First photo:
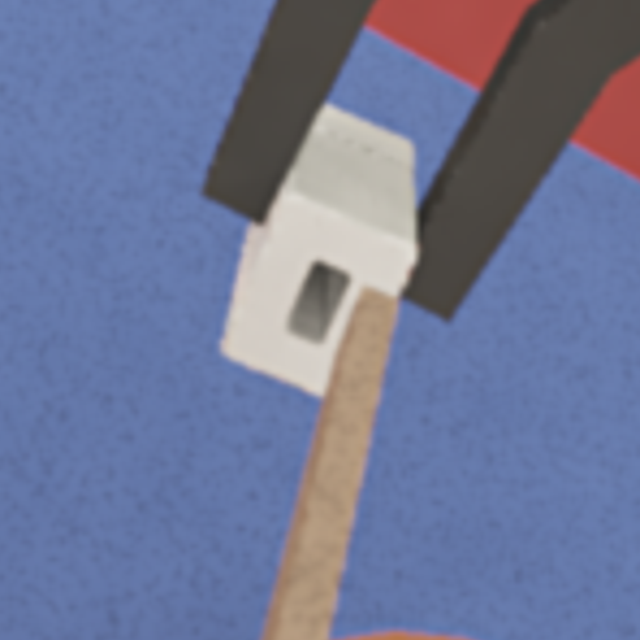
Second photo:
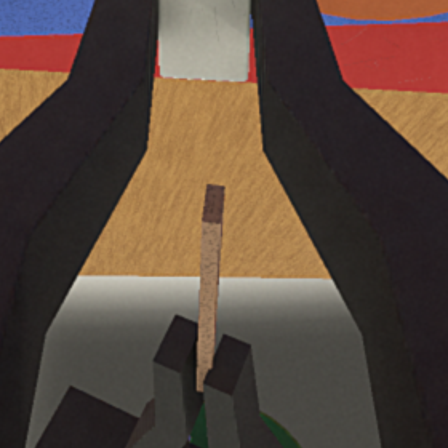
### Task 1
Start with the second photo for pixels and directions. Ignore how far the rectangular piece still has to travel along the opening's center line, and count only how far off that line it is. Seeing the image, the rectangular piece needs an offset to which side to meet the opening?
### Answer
The left
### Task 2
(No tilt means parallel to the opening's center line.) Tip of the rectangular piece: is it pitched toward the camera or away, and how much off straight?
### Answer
Toward, 10°
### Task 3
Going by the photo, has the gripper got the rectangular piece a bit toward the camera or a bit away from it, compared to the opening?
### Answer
A bit toward the camera, 8 mm.
